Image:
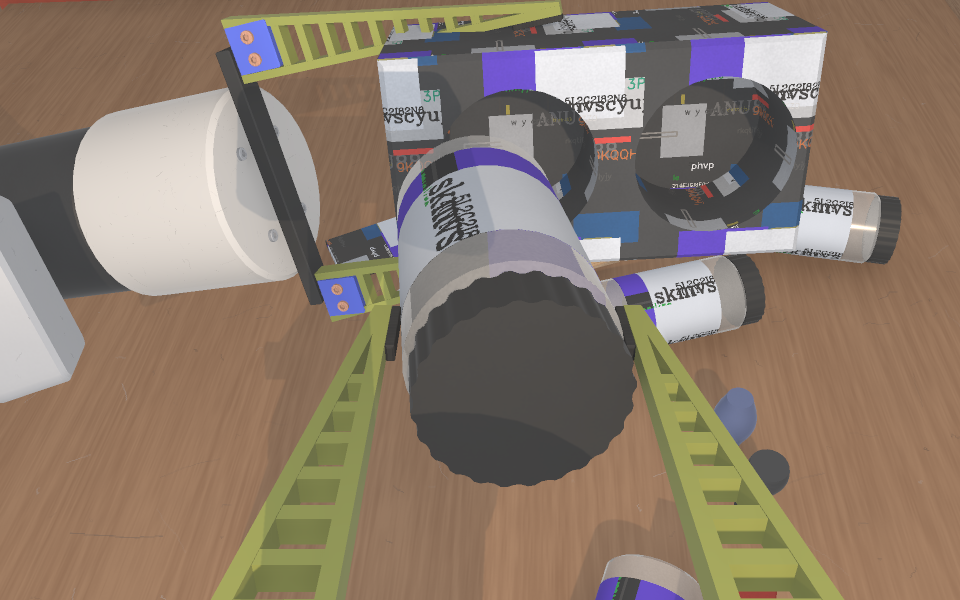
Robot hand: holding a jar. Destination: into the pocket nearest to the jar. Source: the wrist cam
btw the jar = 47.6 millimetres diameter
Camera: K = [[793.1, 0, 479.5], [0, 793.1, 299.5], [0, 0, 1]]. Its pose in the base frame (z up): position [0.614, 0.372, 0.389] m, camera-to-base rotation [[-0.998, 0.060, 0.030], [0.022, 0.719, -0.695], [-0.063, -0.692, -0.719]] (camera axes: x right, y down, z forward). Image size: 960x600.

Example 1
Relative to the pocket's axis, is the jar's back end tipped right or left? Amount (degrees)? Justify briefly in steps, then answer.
Leading end at (474, 209)
50 mm back along its center line: (494, 285)
If it were straight, that would be at (474, 286)
The difference has a component of 20.4 px right
At about 4.0 px/mm, that's 20.4 / 4.0 = 5.1 mm
Its back end leans asin(5.1 / 50) = 6° that way, so its leading end points left
=> 6° right
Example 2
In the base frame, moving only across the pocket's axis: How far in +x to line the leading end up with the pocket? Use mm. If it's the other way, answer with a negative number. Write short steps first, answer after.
Move right ≈ 14.3 mm, along [-1.00, 0.00, 0.00]
Move away from the camera ≈ -5.6 mm, along [0.00, 0.29, -0.96]
x: 14.3 × -1.0 + -5.6 × 0.0 = -14.3 mm
=> -14.3
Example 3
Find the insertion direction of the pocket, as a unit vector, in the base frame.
[0.00, -0.96, -0.29]
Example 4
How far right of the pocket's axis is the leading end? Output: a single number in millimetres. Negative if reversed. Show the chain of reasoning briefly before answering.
Leading end at (474, 209), pocket at (518, 169)
Gap along the axis ≈ 17.8 mm
Pushed straight in, it lands at (475, 188)
Its miss has a component of 44.2 px left
Scale that way ≈ 3.1 px/mm
Offset = 44.2 / 3.1 = 14.3 mm
=> -14.3
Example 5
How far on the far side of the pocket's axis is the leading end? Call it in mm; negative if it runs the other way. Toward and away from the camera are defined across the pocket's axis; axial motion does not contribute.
5.6
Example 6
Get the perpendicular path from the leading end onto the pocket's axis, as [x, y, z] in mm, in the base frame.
[-14.3, -1.7, 5.4]
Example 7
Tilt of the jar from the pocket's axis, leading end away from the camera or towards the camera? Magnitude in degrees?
0°
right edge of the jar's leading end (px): (545, 202)
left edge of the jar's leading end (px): (403, 216)
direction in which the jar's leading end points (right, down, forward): [-0.11, -0.48, 0.87]
